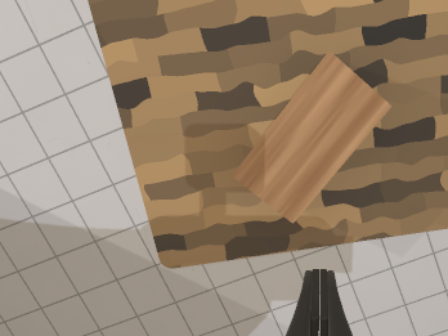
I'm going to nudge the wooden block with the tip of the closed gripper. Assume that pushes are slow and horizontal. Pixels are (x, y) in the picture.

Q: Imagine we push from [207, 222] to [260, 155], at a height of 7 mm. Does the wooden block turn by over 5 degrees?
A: Yes

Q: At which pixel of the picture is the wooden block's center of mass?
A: [310, 138]

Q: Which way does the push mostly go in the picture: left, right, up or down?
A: up
